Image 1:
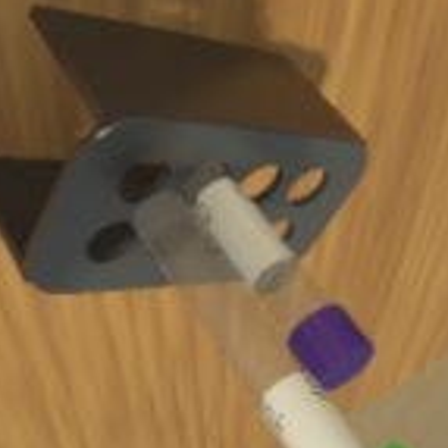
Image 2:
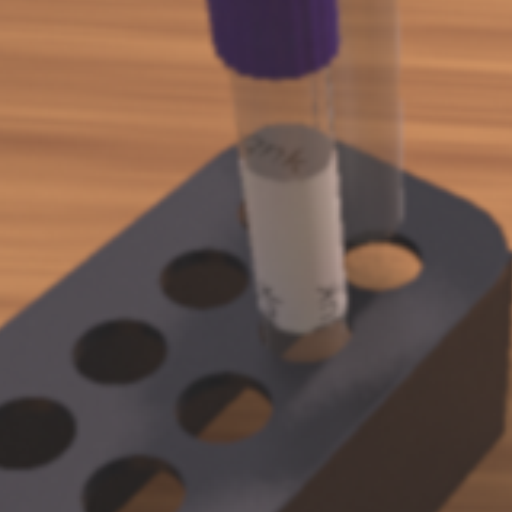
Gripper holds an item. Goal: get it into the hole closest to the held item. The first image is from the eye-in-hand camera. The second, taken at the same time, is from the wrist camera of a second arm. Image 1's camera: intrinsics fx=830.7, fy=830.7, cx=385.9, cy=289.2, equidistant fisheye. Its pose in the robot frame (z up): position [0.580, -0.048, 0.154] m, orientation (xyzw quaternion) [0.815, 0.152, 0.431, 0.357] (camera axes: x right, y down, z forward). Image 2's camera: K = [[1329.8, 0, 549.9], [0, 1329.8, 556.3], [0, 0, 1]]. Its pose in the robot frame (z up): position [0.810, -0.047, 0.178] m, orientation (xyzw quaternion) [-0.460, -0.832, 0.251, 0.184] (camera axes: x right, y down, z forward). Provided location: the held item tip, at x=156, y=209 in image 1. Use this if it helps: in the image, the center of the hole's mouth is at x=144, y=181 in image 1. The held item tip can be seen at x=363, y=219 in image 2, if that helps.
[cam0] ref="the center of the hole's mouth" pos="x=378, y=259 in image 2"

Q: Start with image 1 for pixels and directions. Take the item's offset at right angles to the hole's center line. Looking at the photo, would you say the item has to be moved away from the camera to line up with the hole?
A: No
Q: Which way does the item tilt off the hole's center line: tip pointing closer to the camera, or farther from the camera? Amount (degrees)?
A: 0°
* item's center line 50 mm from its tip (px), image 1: x=286, y=394
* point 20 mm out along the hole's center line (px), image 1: x=189, y=246
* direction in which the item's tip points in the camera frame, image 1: [-0.59, -0.71, 0.37]
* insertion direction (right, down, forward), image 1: [-0.59, -0.71, 0.37]
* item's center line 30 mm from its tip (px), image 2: x=353, y=28
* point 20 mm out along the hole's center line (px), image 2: x=374, y=144
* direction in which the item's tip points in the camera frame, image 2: [-0.08, 0.59, 0.81]
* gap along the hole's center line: 6.7 mm
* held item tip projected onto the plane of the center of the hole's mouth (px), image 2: x=364, y=255
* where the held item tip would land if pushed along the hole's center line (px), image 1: x=142, y=188
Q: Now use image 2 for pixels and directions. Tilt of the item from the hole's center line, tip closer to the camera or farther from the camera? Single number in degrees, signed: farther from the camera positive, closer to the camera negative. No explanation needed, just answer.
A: 0
